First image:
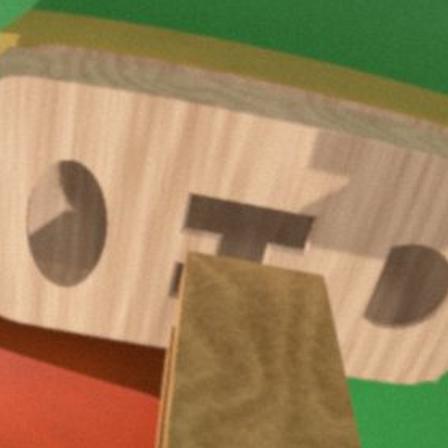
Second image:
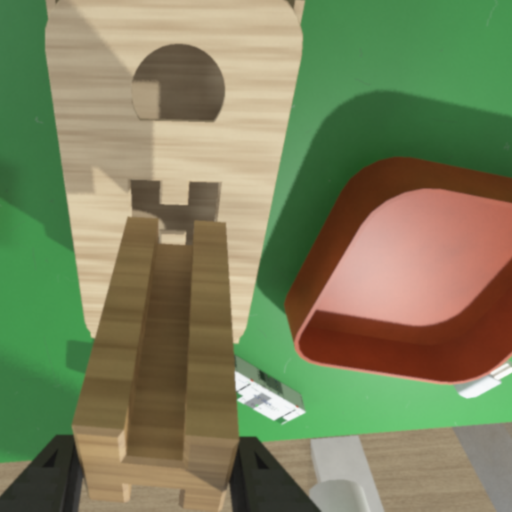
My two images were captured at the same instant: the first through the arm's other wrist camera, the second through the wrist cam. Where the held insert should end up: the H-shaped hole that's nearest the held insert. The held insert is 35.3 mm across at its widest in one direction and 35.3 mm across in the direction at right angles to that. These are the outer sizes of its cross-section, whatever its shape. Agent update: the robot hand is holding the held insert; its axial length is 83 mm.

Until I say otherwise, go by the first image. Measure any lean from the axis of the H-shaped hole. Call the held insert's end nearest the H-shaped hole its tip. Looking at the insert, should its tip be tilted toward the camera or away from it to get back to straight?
toward

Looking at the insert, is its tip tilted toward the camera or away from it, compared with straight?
away

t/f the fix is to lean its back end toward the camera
false

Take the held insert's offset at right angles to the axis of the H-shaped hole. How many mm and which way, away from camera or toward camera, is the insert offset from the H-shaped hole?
1 mm away from the camera.

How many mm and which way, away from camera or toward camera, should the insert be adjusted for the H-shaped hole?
1 mm toward the camera.
